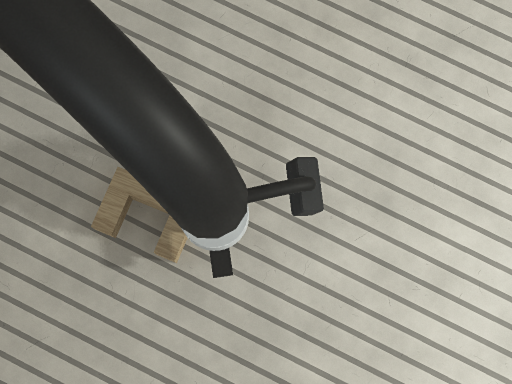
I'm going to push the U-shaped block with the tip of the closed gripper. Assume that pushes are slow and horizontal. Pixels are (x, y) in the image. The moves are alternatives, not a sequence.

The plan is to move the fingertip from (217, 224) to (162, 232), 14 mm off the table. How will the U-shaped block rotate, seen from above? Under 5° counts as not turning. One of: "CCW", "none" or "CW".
CW

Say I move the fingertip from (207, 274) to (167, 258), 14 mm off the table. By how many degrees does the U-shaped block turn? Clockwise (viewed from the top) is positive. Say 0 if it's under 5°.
9

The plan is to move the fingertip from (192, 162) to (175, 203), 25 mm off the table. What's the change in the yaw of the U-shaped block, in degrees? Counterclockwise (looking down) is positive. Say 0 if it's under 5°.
-14

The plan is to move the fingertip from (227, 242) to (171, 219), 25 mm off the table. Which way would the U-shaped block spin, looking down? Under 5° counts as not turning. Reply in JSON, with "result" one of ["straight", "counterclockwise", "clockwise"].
{"result": "straight"}

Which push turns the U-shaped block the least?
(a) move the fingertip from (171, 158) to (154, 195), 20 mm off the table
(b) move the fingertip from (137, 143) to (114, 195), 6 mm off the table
(a)

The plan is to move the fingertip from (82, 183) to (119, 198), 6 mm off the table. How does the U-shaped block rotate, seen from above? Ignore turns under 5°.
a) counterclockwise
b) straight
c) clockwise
b
